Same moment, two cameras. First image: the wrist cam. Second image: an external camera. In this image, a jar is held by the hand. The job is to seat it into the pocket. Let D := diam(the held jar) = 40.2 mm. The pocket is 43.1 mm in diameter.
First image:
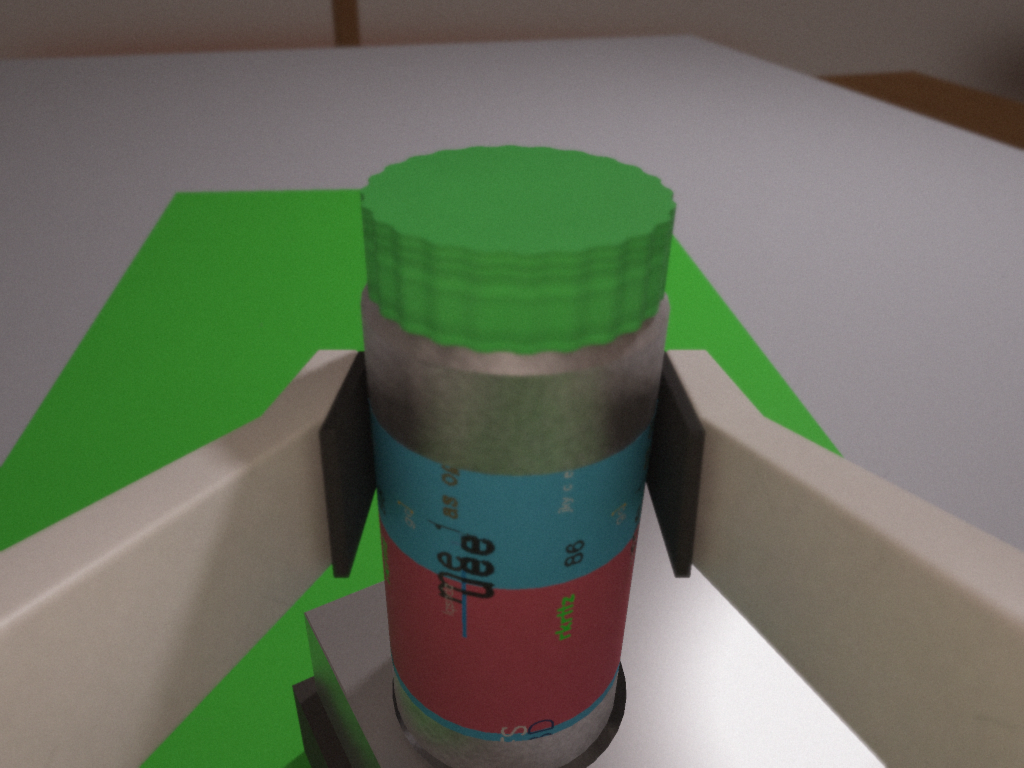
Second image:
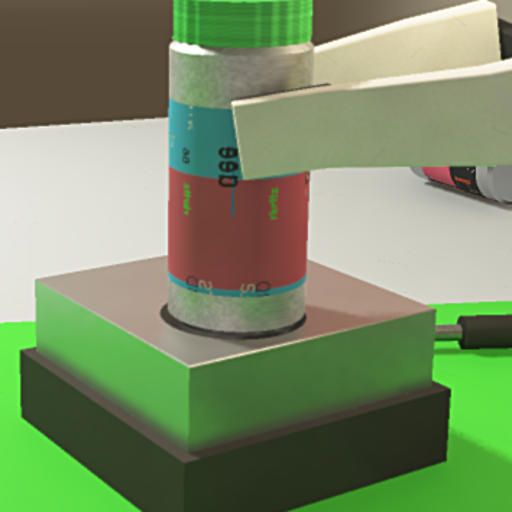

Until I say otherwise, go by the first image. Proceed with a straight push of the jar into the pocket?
Yes. It's lined up and straight, so slide it straight in.
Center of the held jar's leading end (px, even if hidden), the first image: (505, 681)
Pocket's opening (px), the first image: (509, 679)
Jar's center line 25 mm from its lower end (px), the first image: (507, 585)
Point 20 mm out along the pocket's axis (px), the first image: (512, 604)
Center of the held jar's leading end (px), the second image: (235, 314)
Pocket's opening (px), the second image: (232, 313)
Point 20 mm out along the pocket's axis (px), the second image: (234, 248)
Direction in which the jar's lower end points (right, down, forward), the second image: [0.01, 0.97, 0.25]
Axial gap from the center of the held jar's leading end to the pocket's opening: 0 mm
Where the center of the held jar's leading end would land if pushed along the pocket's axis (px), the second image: (235, 314)
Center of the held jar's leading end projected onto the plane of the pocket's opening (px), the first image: (505, 682)
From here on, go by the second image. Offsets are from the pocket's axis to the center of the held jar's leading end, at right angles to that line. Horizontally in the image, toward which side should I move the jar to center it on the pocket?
The left.
